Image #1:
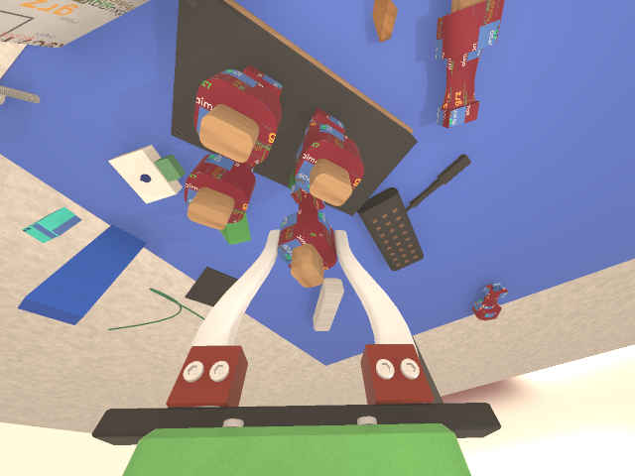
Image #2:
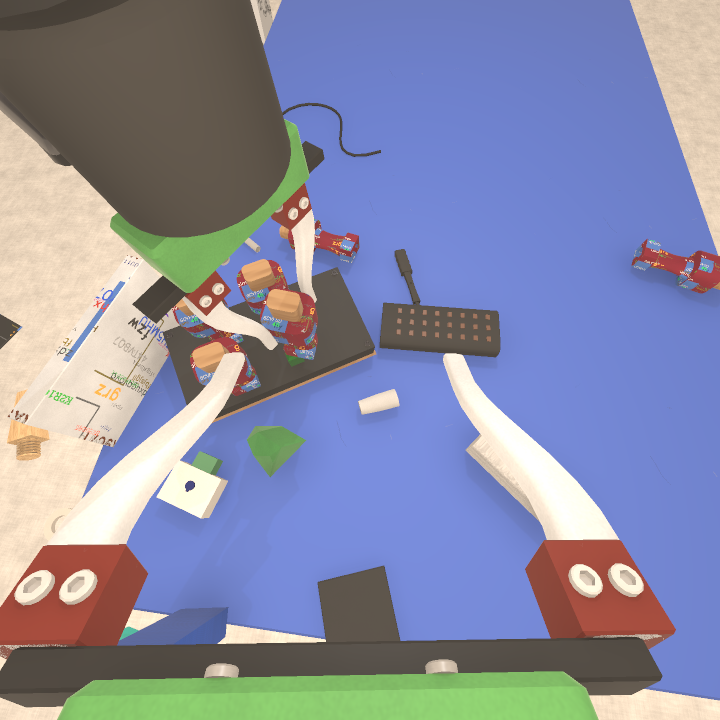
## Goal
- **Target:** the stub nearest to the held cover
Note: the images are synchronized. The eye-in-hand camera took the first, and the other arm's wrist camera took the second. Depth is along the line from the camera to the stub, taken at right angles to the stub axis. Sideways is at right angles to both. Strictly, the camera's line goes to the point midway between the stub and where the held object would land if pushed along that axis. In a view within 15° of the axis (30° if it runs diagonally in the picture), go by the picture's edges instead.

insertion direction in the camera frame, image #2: [-0.05, 0.25, 0.97]
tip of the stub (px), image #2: x=293, y=353
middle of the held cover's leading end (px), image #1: x=308, y=192
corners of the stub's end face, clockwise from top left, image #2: x=287, y=353, x=297, y=349, x=299, y=353, x=289, y=357
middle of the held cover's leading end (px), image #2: x=302, y=347
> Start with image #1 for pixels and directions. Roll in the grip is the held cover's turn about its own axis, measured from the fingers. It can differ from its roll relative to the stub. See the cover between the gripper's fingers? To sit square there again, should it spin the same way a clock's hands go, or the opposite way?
It should spin the same way as a clock's hands, by 27°.
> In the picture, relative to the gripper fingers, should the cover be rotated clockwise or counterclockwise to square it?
It should be rotated clockwise.
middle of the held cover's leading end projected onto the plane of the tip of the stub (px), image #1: x=308, y=191
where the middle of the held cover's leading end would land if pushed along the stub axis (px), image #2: x=302, y=347
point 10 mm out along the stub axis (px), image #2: x=291, y=350
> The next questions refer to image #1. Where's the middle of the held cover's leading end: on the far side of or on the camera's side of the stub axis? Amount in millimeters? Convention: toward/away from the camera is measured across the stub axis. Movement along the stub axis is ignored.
far side, 2 mm
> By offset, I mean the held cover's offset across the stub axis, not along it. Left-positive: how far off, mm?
-9 mm
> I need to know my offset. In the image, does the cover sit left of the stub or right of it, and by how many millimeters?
Right of it, 9 mm
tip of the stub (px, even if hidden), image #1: x=297, y=189
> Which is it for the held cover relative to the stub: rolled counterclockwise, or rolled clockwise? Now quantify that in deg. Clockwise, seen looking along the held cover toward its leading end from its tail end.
clockwise, 35°
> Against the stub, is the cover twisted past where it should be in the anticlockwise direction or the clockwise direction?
clockwise
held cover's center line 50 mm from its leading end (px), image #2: x=292, y=323
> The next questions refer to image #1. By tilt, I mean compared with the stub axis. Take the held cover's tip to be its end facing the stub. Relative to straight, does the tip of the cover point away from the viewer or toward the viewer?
away
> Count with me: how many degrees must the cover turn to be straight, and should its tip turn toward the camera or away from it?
2 degrees, toward the camera.
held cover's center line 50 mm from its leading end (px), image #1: x=308, y=232
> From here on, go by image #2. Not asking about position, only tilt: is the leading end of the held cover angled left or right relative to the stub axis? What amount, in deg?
0°
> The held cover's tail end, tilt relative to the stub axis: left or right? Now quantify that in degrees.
0°
